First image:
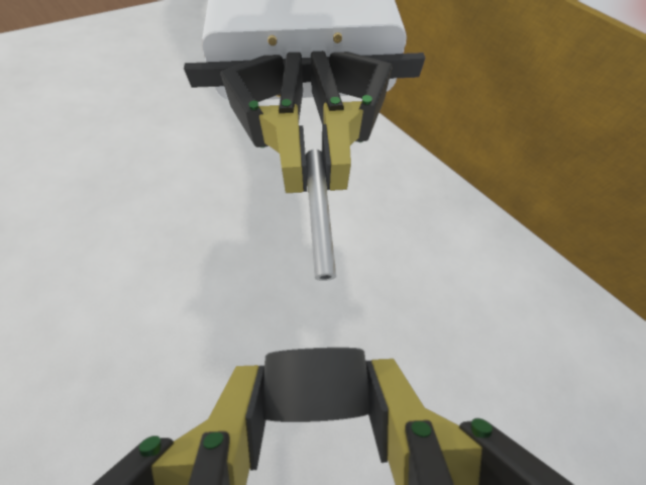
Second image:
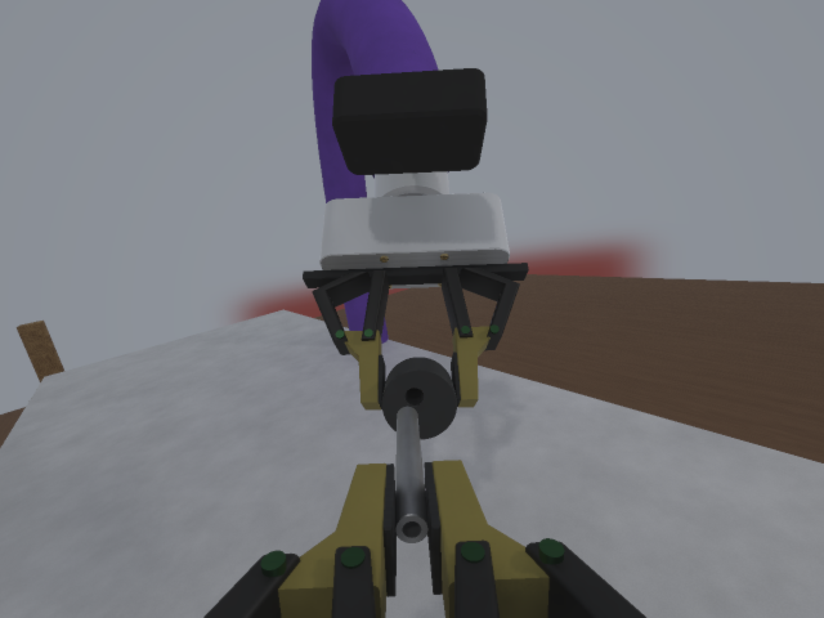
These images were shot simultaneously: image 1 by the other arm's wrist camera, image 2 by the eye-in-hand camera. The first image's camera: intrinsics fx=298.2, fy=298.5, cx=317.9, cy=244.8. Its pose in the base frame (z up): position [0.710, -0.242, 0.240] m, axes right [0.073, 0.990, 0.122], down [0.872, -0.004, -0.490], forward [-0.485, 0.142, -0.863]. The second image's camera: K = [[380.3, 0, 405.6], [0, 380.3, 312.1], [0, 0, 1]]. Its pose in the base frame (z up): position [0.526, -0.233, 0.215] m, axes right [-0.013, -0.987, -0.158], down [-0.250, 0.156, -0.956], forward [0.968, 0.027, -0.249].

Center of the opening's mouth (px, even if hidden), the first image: (321, 350)
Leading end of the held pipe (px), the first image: (325, 277)
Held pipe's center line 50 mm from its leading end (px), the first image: (316, 173)
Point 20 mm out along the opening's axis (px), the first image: (318, 295)
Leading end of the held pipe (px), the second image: (407, 416)
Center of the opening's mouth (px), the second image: (414, 396)
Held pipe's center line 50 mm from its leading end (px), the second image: (410, 499)
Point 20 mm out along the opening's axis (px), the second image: (414, 414)
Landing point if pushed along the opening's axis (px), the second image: (408, 392)
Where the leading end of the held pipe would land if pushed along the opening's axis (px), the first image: (329, 349)
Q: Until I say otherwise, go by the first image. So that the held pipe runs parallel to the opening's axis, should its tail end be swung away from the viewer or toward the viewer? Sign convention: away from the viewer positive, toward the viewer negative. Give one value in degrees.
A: -2
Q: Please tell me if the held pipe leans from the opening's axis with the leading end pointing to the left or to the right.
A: Right
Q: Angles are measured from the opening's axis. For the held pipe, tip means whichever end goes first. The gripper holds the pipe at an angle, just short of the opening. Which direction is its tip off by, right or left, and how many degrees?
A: Right, 2 degrees
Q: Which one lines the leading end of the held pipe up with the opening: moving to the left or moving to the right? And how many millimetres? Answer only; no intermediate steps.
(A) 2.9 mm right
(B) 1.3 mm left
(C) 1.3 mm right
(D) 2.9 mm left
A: D
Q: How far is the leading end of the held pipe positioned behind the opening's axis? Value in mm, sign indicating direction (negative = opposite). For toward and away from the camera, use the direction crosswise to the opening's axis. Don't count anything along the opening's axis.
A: -2.3
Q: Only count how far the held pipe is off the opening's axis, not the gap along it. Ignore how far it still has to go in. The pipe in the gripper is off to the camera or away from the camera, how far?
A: To the camera, 2.3 mm.
